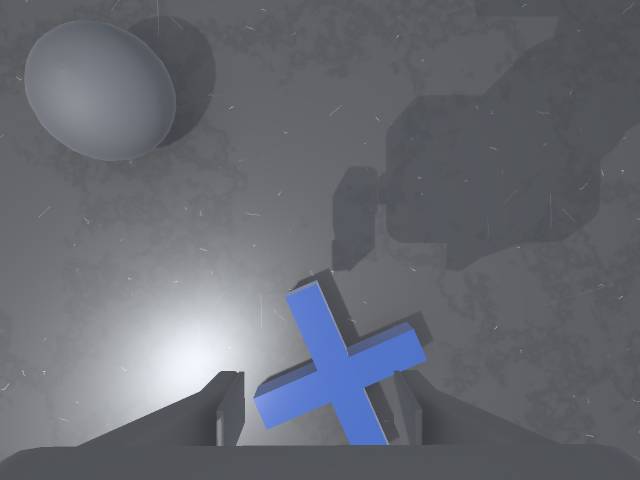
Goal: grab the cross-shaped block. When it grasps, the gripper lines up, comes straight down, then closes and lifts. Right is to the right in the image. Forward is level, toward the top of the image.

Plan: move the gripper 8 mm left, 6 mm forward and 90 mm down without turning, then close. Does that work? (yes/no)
yes
